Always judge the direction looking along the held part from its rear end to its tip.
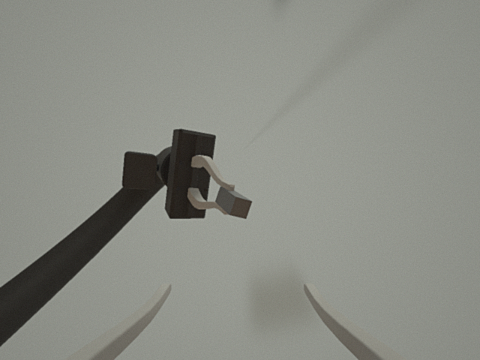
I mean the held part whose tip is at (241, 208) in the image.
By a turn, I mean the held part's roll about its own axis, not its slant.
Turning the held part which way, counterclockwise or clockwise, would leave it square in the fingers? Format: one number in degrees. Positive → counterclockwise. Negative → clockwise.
-11
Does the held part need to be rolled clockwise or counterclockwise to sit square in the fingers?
Clockwise
